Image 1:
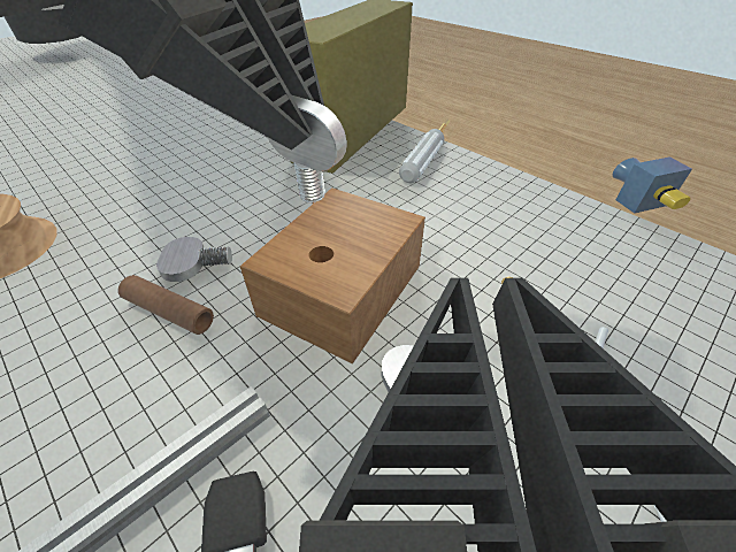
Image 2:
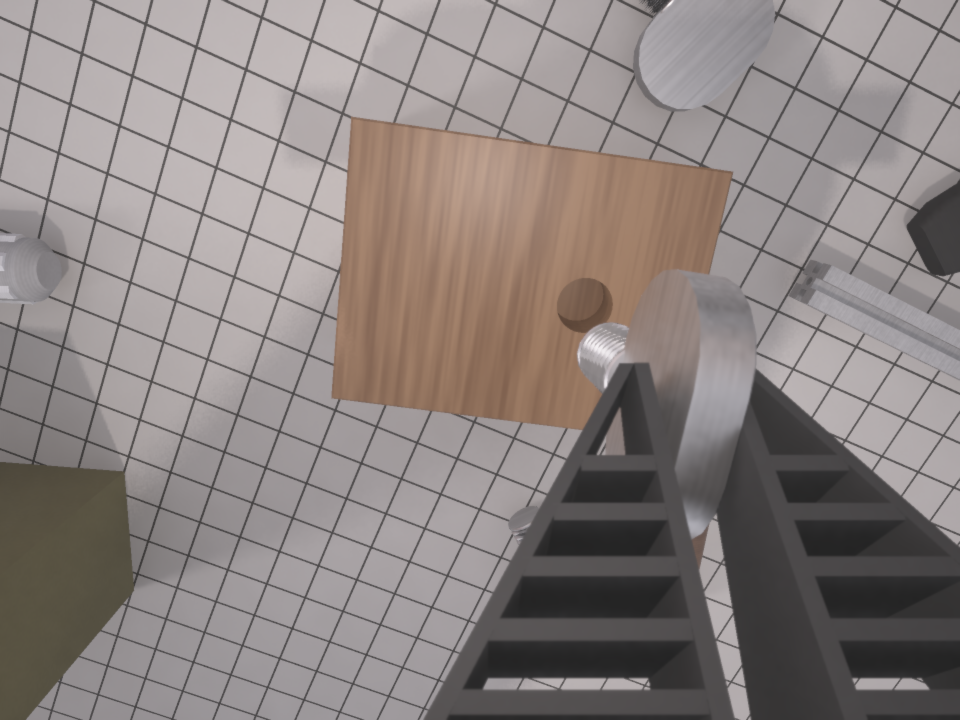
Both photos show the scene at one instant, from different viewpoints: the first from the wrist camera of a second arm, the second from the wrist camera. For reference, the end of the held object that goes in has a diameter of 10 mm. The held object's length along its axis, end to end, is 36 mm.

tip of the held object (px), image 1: (312, 195)
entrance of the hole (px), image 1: (321, 254)
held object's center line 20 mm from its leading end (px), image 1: (305, 148)
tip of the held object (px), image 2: (608, 352)
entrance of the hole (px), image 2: (584, 305)
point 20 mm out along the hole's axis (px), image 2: (602, 330)
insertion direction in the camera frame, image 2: [0.00, -0.28, 0.96]
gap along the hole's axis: 29.2 mm
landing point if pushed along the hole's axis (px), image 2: (581, 312)
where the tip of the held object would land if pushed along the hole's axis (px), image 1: (319, 252)
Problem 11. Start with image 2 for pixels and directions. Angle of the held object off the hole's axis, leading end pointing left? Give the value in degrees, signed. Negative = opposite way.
6
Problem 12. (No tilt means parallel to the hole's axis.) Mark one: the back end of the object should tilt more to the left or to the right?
left
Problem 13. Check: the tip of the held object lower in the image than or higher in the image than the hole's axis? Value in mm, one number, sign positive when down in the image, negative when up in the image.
1.3
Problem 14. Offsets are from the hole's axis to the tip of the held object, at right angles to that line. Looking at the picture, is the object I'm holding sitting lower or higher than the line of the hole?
lower
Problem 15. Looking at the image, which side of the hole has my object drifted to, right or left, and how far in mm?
Left, 0.7 mm
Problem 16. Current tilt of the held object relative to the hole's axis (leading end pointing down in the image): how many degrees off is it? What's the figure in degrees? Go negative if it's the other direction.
2
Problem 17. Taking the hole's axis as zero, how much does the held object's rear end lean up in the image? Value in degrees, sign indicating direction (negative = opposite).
2
